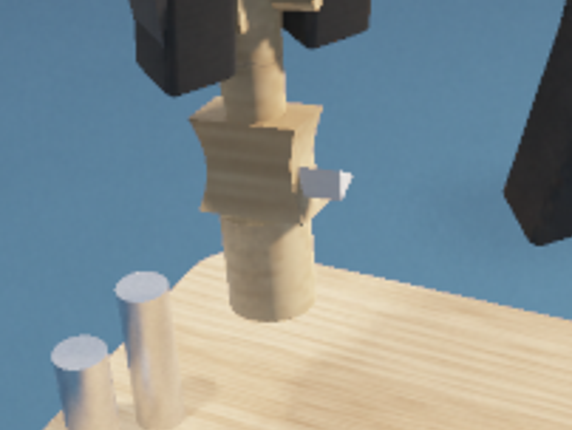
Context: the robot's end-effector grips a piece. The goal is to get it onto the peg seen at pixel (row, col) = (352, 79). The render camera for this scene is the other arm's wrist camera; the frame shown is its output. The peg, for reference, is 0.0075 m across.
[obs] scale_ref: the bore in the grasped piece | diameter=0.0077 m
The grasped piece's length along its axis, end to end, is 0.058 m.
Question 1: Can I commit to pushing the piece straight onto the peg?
Not yet. Tilt the piece's tail end 7° toward the camera, pivoting on its leading end. Shift the piece 26.4 mm left and 3.1 mm toward the camera. Then slide it straight on.
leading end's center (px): (273, 301)
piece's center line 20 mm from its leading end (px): (260, 163)
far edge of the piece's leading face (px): (268, 281)
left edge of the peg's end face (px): (51, 356)
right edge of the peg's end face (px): (107, 348)
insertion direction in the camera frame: [0.10, 0.78, 0.61]
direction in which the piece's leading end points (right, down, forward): [0.11, 0.85, 0.51]
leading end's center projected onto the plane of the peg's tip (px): (274, 312)
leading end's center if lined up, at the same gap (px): (77, 342)
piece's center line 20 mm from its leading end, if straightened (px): (262, 172)
